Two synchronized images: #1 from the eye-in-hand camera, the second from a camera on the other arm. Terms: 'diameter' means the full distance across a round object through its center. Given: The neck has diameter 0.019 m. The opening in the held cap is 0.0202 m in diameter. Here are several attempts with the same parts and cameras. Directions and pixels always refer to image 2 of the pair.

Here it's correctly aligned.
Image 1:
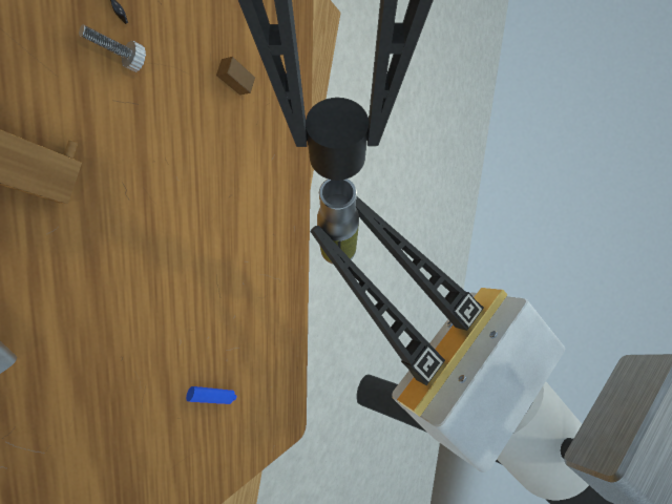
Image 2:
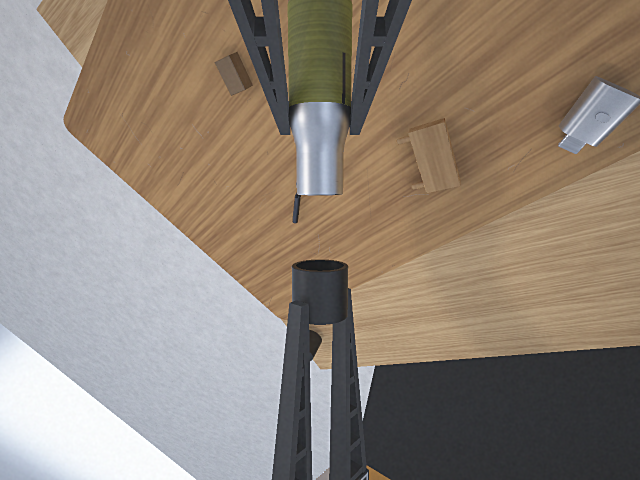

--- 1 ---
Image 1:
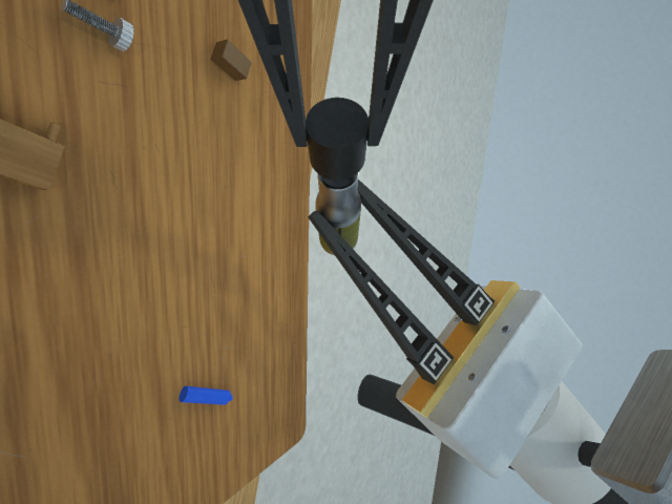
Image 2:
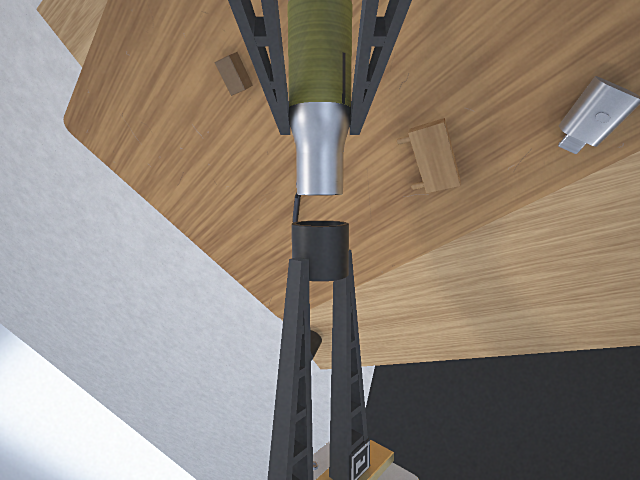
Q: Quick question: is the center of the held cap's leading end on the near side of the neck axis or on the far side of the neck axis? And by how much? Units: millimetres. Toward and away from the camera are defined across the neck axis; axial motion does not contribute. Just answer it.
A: 0 mm

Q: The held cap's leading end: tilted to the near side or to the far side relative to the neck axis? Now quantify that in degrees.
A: 0 deg

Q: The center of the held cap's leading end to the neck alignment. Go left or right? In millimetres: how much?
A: 0 mm

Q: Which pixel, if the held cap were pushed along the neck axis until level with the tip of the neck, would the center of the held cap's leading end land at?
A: (320, 194)

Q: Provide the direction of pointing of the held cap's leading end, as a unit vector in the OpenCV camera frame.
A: [0.00, -0.99, -0.15]

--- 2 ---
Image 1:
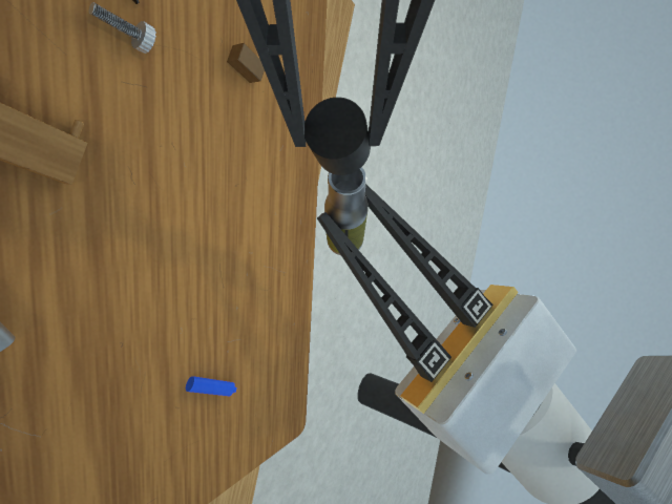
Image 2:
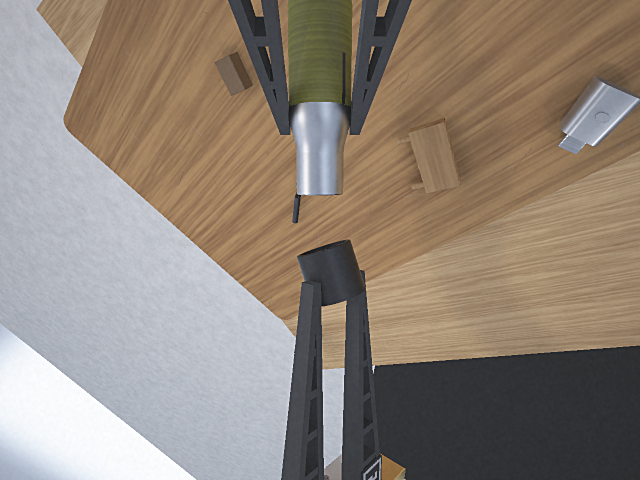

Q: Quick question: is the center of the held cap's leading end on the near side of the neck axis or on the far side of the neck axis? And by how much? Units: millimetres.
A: far side, 2 mm

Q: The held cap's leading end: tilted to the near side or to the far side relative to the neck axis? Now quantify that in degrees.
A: far side, 5 deg

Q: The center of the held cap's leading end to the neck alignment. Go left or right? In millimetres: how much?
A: left, 1 mm

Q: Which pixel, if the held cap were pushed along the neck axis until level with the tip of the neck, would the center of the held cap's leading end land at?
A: (323, 194)

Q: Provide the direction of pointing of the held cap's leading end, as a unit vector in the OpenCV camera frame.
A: [-0.31, -0.95, -0.06]

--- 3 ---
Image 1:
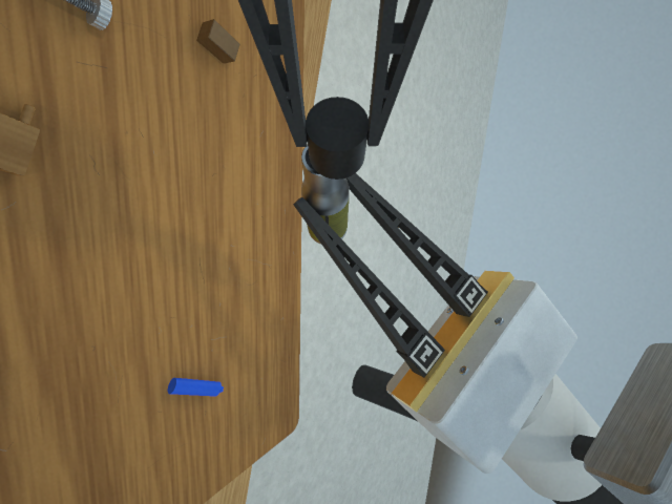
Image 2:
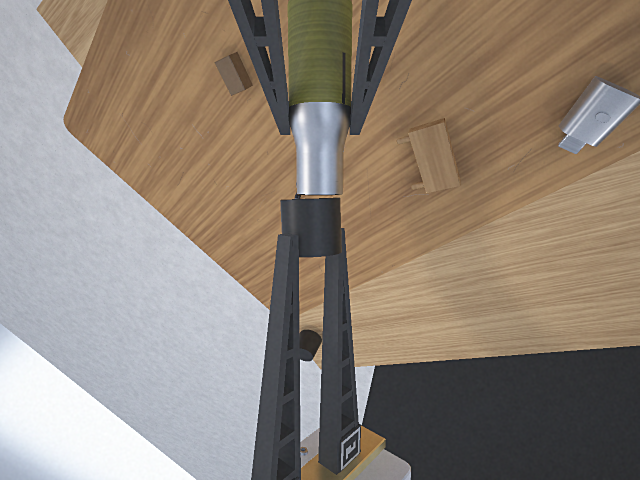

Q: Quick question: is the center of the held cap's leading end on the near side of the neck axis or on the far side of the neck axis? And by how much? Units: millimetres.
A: near side, 5 mm

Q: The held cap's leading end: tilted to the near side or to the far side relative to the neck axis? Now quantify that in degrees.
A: far side, 2 deg

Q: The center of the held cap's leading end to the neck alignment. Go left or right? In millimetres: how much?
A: right, 4 mm

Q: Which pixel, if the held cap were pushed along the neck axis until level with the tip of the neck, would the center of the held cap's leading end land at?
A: (310, 195)

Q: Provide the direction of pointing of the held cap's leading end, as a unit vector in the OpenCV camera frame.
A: [-0.04, -0.99, -0.11]
